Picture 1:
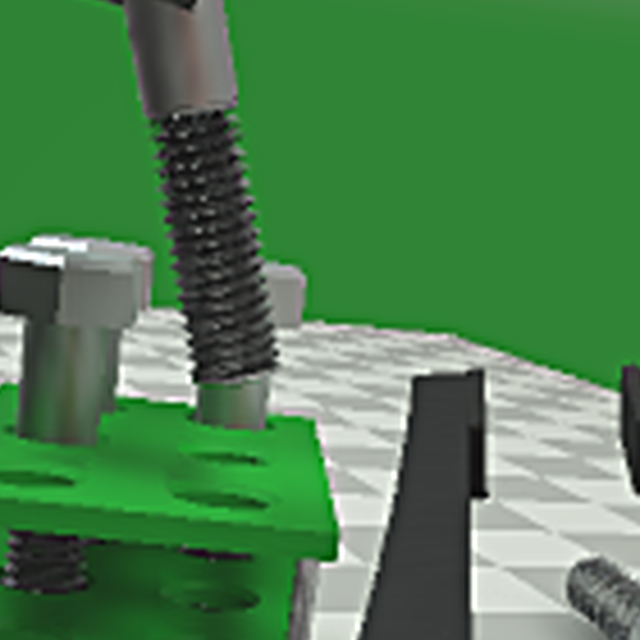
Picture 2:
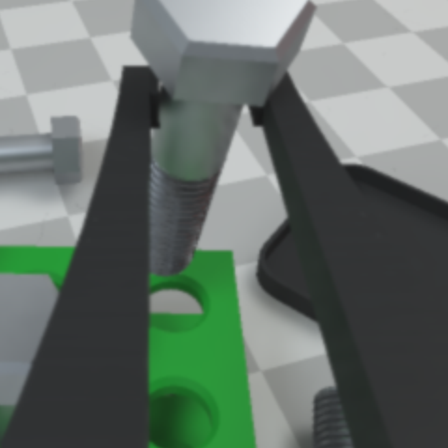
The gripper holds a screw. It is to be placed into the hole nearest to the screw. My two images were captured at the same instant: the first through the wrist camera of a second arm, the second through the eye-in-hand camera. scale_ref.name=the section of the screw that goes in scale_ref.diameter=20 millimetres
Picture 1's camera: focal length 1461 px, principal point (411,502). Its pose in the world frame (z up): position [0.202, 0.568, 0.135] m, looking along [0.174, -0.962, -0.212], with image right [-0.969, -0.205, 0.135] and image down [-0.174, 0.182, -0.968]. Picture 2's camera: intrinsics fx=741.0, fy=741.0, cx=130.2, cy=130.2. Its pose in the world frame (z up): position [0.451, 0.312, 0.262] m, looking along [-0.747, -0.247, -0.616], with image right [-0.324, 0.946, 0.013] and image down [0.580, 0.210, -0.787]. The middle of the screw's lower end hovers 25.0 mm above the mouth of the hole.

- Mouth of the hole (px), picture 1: (222,494)
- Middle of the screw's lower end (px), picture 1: (237,376)
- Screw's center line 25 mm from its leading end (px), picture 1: (217,259)
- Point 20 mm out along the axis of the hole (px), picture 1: (233,402)
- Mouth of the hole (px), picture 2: (172,301)
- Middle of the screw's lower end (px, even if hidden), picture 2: (162,249)
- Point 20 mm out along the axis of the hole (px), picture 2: (175,261)
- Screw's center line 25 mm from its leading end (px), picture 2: (173,209)
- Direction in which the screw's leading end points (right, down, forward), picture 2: [-0.08, 0.59, 0.81]
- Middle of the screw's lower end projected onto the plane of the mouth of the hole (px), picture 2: (159,300)
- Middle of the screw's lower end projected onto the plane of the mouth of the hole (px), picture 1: (224,490)
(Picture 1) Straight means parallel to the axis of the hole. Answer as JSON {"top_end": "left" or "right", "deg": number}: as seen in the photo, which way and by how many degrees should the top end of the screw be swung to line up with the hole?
{"top_end": "right", "deg": 16}
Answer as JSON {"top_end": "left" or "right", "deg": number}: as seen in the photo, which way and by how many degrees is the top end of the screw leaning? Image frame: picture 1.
{"top_end": "left", "deg": 16}
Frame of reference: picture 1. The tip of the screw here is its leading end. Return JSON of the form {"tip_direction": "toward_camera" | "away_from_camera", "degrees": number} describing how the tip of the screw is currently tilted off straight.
{"tip_direction": "away_from_camera", "degrees": 4}
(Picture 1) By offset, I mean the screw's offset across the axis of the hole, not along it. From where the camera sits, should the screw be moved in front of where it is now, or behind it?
in front
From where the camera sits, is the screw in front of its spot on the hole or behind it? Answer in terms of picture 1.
behind
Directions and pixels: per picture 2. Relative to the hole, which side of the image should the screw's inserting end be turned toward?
Right
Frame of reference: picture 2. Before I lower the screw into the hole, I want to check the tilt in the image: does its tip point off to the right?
No
